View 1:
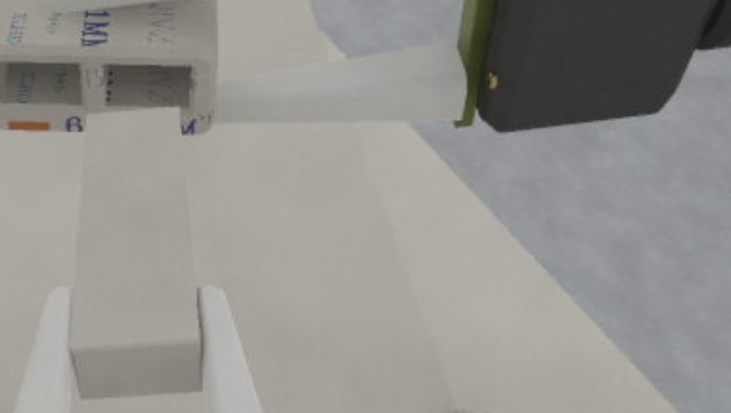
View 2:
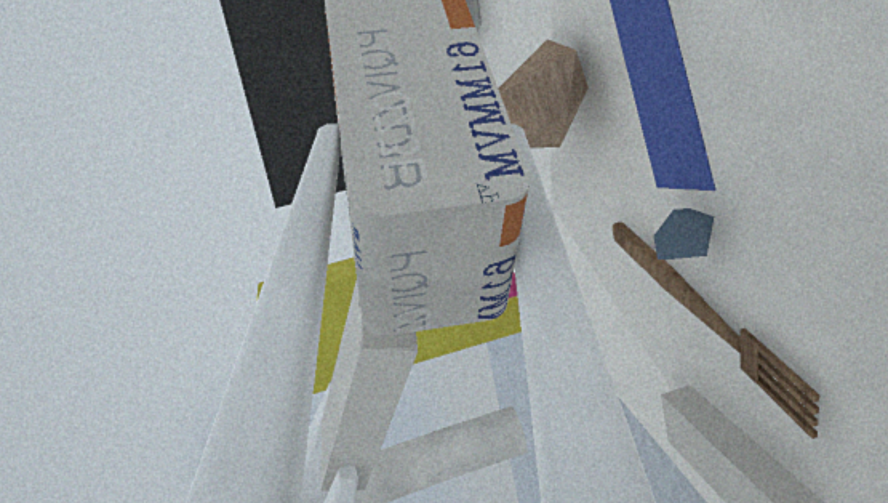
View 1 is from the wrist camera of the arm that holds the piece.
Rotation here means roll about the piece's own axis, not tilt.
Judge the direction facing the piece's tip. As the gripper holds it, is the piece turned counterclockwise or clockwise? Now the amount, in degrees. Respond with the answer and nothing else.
Clockwise, 5°
